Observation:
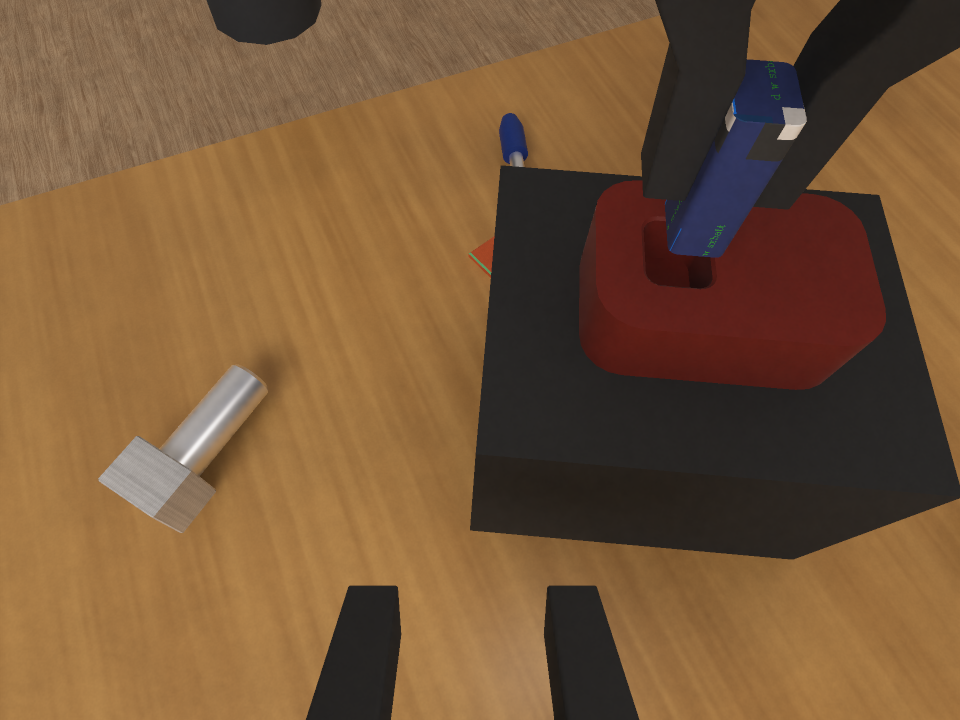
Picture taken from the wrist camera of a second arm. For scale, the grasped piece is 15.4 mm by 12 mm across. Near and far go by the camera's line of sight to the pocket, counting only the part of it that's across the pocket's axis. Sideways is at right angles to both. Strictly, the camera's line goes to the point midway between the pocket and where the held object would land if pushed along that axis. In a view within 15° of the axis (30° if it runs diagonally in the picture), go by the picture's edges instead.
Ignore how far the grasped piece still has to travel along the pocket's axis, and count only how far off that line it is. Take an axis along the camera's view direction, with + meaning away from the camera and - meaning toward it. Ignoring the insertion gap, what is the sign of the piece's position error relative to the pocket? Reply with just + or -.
+
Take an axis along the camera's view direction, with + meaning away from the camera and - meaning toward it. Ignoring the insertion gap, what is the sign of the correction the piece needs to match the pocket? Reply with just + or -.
-
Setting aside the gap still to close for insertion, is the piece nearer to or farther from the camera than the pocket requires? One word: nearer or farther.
farther
